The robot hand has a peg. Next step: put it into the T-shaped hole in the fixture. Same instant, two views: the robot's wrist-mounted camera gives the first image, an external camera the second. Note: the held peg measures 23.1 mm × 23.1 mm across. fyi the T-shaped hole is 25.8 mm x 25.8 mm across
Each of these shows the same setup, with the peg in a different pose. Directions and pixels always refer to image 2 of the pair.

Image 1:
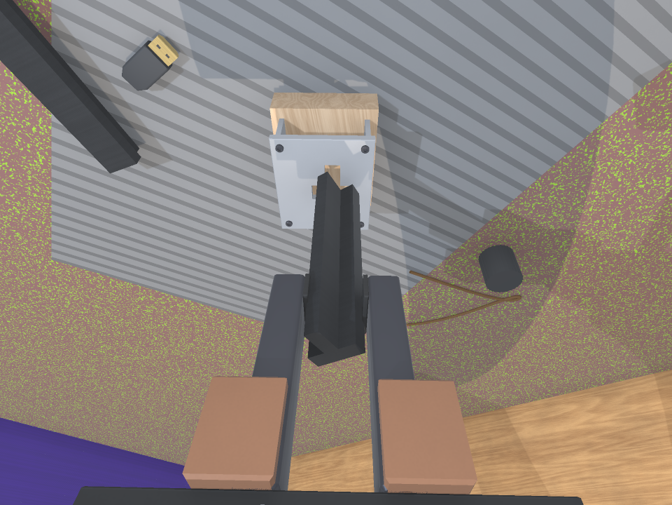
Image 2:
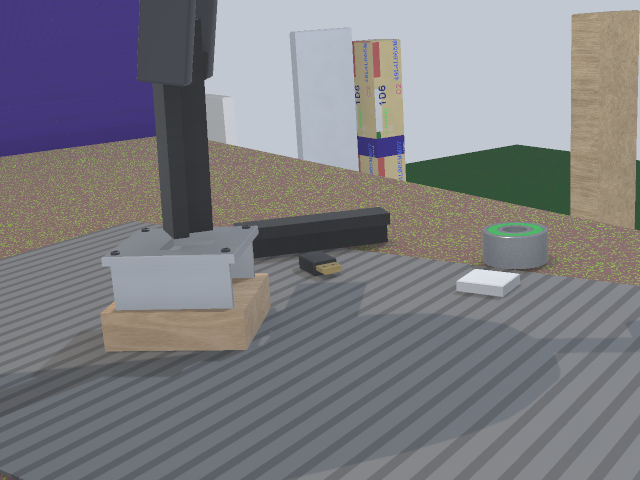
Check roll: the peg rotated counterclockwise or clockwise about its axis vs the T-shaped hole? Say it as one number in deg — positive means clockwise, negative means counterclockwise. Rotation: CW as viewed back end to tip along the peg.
-30.9
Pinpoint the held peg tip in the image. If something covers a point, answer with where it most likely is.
(190, 231)
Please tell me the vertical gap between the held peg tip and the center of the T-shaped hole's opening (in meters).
0.006

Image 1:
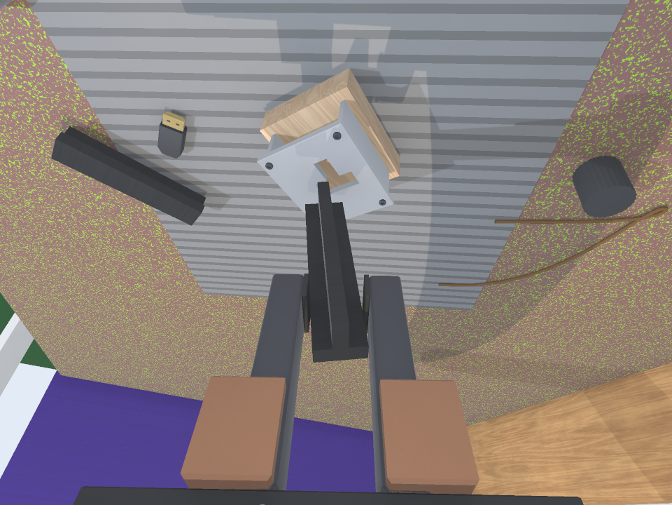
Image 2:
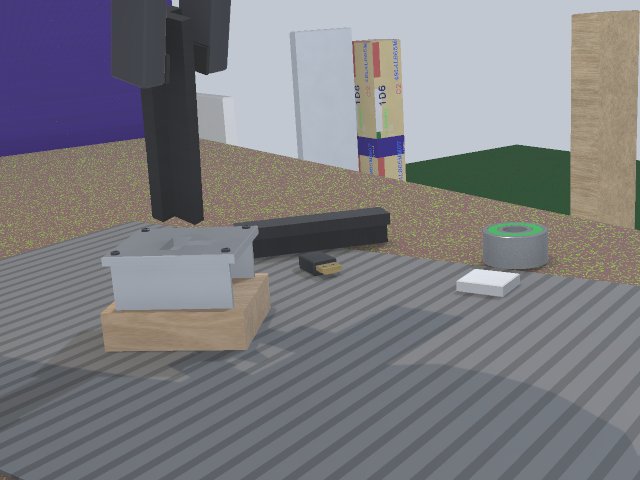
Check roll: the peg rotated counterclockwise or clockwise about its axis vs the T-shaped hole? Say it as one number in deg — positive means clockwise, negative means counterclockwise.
30.1
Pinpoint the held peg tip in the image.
(183, 215)
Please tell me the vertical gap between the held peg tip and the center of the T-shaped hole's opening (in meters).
0.013

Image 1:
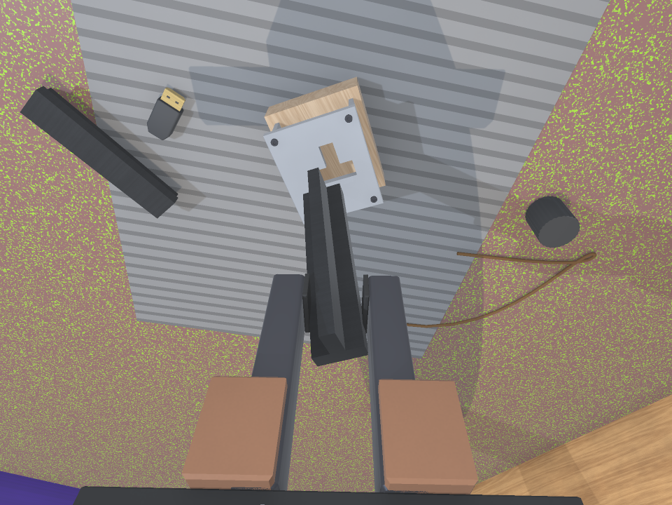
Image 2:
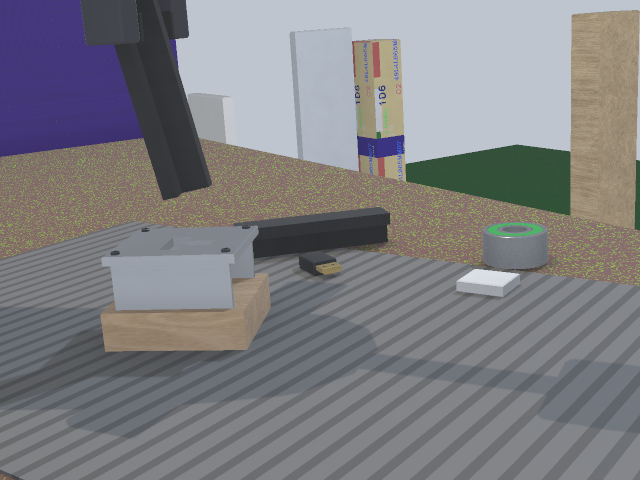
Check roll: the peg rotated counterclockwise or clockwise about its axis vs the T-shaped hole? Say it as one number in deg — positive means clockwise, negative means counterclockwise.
1.4
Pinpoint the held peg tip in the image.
(190, 189)
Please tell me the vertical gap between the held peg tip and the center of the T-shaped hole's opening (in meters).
0.027

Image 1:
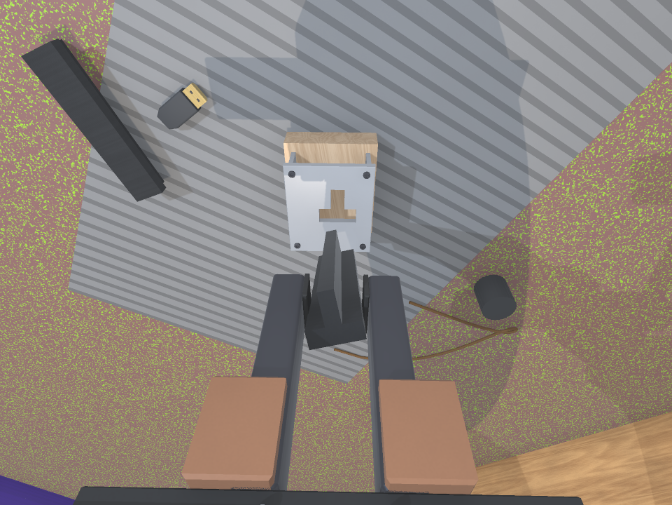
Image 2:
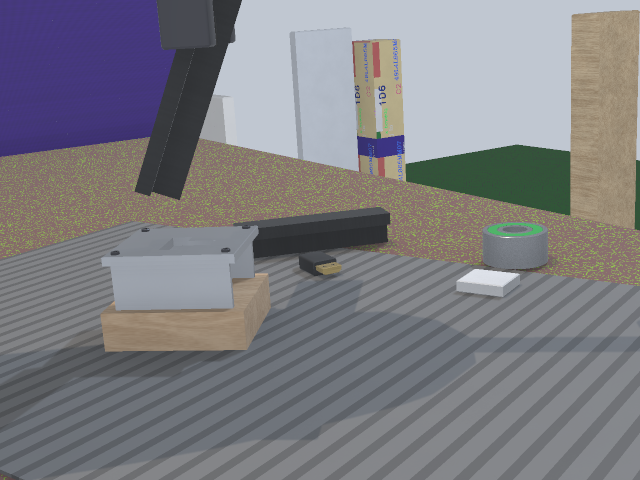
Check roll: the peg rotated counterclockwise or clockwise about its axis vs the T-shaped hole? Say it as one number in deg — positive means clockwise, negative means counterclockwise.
-12.6
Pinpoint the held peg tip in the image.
(158, 191)
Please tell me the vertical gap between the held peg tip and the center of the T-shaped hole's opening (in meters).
0.028

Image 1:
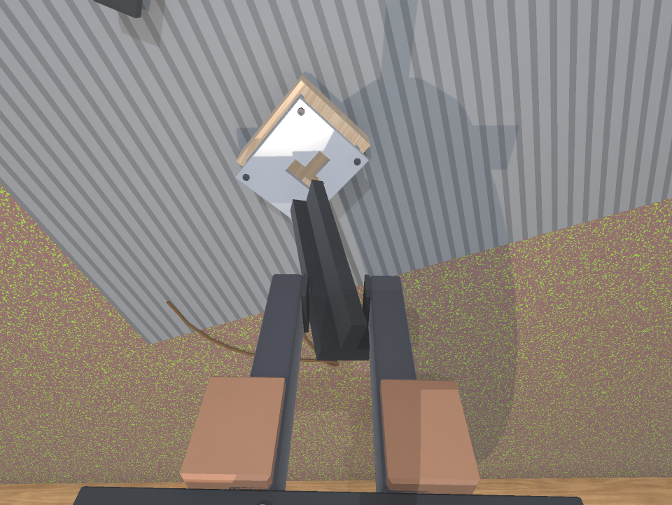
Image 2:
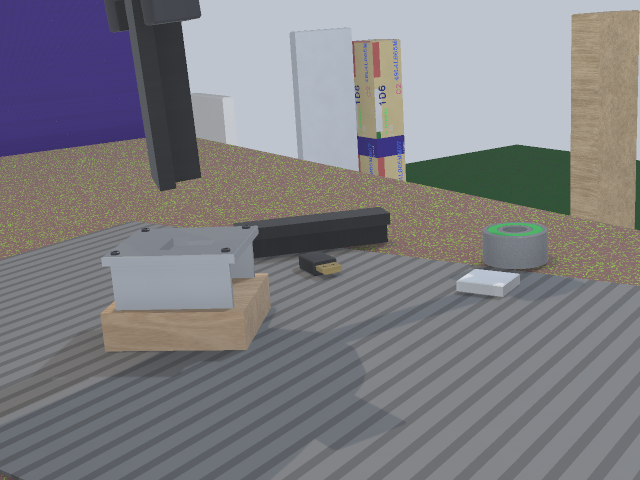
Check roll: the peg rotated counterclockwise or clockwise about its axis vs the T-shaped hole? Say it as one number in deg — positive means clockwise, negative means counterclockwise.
-27.6
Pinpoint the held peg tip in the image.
(178, 179)
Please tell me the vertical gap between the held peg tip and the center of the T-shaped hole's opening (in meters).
0.035

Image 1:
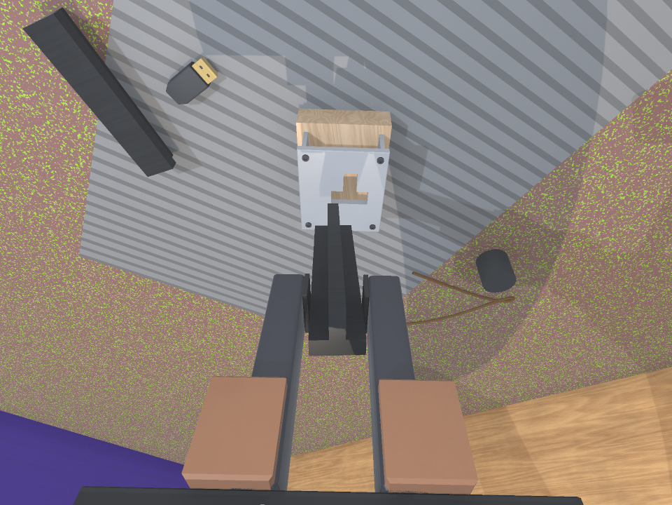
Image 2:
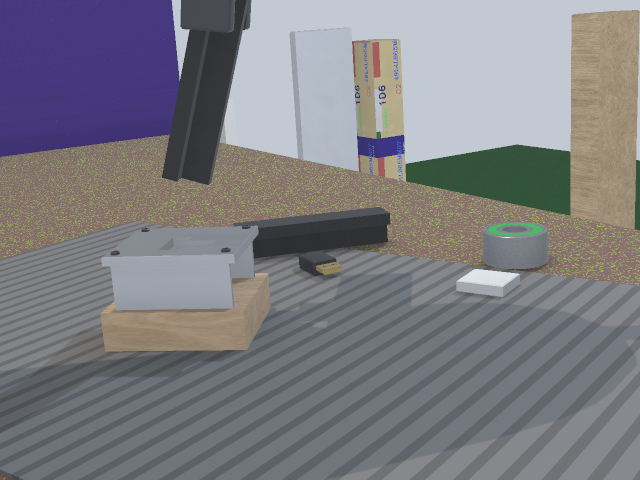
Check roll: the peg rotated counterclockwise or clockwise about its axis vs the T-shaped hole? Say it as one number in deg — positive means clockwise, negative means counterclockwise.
-1.3
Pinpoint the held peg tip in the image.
(188, 178)
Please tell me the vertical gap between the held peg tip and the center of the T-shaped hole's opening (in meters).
0.033
